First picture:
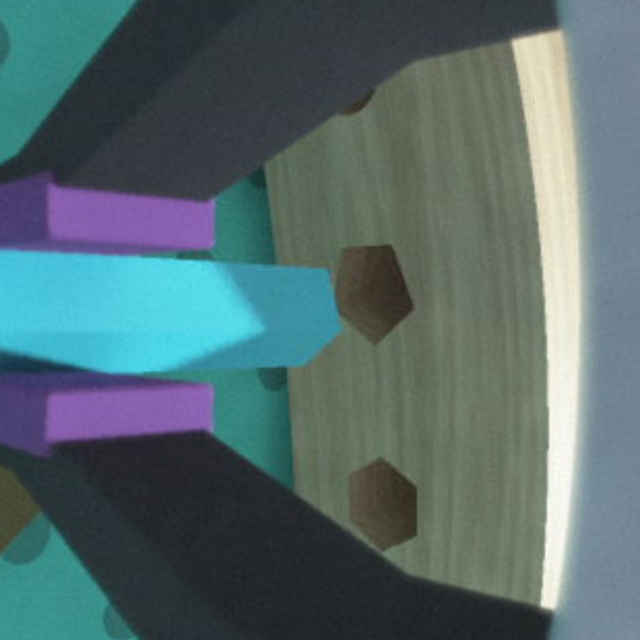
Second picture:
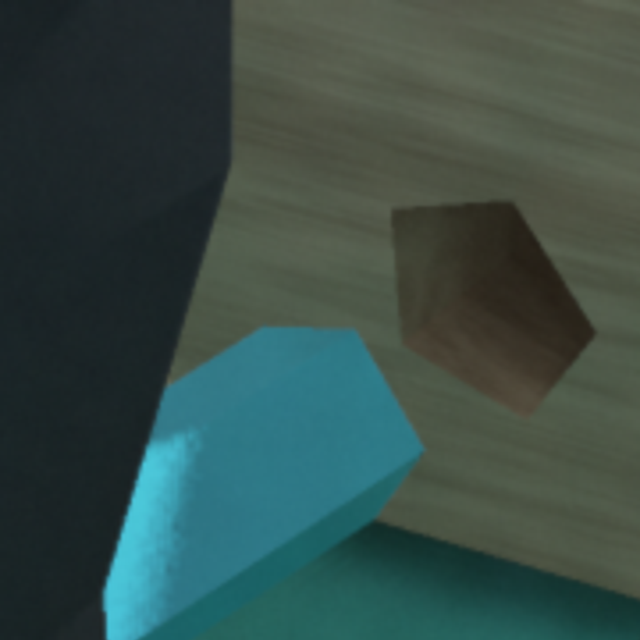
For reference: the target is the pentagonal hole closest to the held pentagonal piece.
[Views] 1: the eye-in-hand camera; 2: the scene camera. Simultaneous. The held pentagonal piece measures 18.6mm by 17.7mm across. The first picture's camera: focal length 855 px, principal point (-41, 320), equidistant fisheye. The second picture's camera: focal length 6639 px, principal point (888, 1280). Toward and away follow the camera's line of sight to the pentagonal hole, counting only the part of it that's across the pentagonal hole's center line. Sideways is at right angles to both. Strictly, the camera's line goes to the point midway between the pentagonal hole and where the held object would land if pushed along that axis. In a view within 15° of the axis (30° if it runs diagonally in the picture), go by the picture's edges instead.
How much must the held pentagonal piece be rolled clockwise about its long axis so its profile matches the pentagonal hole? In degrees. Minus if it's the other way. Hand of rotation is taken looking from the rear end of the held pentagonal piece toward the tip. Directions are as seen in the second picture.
0
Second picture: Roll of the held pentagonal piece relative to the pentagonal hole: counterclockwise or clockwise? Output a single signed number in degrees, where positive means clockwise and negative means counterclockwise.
0
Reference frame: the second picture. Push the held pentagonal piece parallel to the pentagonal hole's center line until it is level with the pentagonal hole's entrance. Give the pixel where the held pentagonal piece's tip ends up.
(492, 287)
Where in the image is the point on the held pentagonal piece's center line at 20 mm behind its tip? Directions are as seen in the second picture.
(174, 520)
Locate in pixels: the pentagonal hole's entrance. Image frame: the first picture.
(370, 291)
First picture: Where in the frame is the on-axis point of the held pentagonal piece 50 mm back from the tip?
(79, 309)
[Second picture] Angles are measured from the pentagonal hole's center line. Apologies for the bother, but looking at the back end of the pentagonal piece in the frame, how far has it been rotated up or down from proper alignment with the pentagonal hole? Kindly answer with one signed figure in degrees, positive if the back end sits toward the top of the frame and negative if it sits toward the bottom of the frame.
+5°
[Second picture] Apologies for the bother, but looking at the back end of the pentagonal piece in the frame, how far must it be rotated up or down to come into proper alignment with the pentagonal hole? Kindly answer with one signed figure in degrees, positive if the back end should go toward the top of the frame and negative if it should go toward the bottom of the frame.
-5°
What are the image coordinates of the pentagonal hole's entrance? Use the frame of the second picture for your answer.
(485, 302)
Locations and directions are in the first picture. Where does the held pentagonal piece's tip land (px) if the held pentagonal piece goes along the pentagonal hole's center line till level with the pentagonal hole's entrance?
(377, 295)
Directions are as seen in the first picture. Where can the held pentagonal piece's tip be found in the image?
(304, 312)
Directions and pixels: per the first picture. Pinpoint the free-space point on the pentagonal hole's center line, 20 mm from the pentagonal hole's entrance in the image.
(309, 305)
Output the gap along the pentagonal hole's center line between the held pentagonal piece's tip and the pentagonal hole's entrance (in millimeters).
23.9 mm
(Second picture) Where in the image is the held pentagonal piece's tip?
(339, 413)
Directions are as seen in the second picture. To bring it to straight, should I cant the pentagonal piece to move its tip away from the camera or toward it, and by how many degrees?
Tip away from the camera, 8°
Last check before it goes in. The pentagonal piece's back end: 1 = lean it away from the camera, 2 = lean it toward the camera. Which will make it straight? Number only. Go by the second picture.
2
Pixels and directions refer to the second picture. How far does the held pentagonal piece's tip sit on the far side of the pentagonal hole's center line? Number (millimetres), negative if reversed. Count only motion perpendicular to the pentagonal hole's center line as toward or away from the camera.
-1.8
